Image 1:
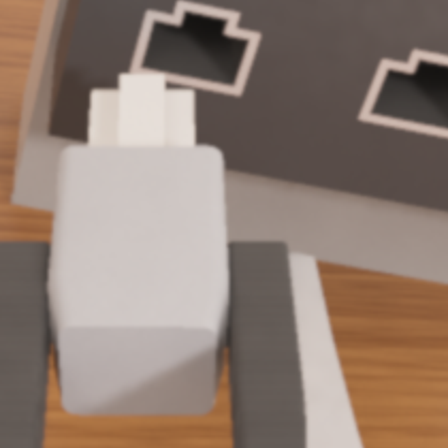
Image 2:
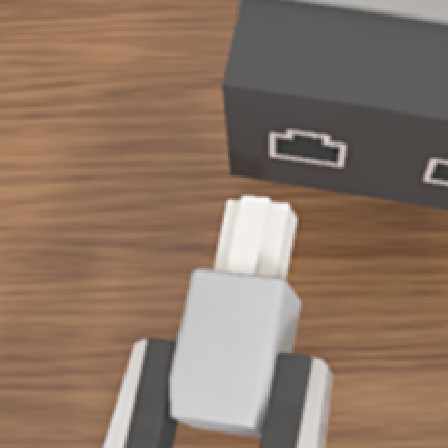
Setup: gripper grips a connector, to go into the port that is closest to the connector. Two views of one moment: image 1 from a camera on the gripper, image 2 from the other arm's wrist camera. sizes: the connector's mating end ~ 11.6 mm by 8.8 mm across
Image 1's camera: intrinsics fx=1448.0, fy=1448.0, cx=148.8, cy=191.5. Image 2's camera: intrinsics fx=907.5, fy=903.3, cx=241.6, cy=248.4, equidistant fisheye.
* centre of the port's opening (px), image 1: [194, 53]
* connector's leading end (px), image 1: [142, 111]
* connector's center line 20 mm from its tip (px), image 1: [140, 224]
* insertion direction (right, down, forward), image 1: [0.00, -0.62, 0.79]
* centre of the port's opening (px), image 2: [307, 150]
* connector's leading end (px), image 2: [262, 208]
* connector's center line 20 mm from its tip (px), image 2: [242, 311]
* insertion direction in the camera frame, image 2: [0.18, -0.92, 0.35]
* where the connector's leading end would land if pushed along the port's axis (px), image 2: [274, 149]
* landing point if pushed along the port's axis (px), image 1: [142, 54]
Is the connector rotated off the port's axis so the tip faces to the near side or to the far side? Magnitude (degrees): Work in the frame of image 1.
2° to the near side
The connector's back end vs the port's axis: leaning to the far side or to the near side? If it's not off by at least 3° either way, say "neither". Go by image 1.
neither
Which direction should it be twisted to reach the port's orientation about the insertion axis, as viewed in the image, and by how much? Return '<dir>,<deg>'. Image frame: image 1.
clockwise,14
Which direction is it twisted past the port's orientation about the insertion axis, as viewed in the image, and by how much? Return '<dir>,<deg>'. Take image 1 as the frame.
counterclockwise,14
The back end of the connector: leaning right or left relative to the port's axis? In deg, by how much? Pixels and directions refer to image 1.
1° left
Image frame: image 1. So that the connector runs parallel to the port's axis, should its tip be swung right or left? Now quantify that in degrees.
1° left
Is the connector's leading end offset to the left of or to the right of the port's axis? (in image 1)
left
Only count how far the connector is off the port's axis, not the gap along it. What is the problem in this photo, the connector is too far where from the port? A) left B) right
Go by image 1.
A
